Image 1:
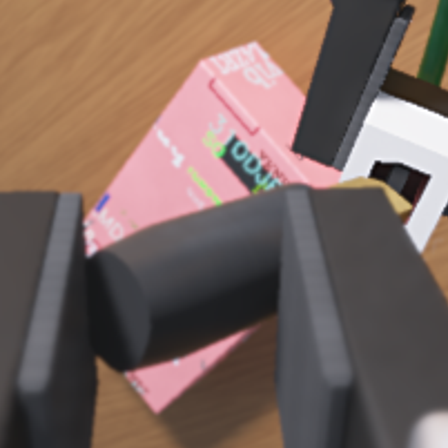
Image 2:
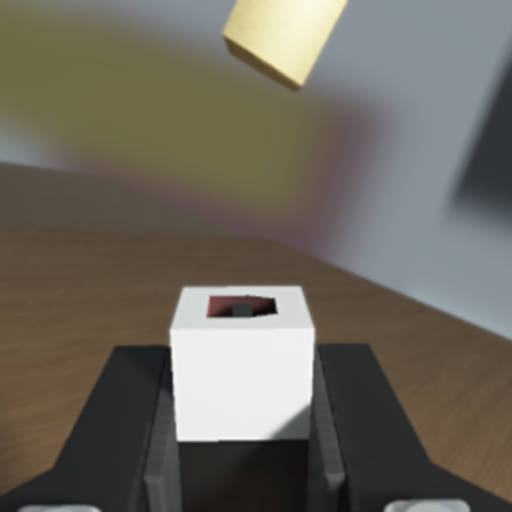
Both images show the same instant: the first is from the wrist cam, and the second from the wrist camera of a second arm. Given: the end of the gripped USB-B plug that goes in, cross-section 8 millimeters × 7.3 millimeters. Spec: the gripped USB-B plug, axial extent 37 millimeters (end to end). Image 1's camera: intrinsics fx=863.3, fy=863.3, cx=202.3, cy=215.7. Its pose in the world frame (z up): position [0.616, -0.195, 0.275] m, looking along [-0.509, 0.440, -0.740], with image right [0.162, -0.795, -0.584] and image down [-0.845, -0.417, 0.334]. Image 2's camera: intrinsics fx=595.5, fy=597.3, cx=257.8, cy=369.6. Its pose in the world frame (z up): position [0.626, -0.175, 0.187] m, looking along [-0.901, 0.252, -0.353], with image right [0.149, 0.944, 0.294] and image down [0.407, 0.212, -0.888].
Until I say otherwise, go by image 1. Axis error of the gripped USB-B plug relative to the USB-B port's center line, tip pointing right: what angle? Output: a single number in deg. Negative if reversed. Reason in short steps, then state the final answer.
Tip at [375, 214]
30 mm back along its center line: [172, 289]
If it were straight, that would be at [318, 375]
The difference has a component of 169.6 px left
At about 11.6 px/mm, that's 169.6 / 11.6 = 14.6 mm
Its tail end leans asin(14.6 / 30) = 29° that way, so its tip points right
Final answer: 29
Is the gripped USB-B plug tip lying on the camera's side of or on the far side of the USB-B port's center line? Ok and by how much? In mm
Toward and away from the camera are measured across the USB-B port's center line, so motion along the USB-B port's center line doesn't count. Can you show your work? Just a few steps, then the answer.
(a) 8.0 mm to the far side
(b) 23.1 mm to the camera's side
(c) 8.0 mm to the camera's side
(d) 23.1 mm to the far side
Image 1: tip at [375, 214], USB-B port at [392, 189]
Image 2: tip at [261, 68], USB-B port at [242, 305]
Let g be the gap along the axis, d the offset away from image 1's camera, and s the offset to the right in image 1
s ≈ -1.0 mm
In image 1 it looks 3.2 mm out along the axis: 0.44 g + 0.9 d + 0.01 s = 3.2
In image 2 it looks 20.1 mm out along the axis: 0.95 g + 0.3 d - 0.03 s = 20.1
Solving: g = 23.7 mm, d = -8.0 mm
Final answer: c
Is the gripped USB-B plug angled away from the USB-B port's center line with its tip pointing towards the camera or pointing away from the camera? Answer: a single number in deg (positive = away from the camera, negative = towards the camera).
1
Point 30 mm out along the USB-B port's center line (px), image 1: [354, 304]
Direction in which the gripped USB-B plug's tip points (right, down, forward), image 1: [0.73, -0.23, 0.64]
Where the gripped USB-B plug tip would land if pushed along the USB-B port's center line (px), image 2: [260, 330]
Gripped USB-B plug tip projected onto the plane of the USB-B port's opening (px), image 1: [403, 135]
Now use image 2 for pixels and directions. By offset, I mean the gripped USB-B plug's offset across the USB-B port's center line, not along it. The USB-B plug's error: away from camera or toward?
Toward the camera.
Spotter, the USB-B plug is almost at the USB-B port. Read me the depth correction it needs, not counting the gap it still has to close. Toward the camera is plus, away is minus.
-8.0 mm
